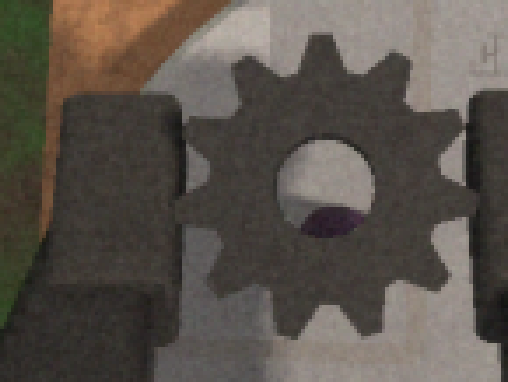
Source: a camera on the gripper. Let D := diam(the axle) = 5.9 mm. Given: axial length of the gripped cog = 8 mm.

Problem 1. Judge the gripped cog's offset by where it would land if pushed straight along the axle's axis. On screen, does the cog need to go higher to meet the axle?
No

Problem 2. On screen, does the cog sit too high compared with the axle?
Yes

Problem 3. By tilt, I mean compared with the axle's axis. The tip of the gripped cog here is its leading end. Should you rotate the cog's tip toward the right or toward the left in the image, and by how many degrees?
Toward the right, 4°
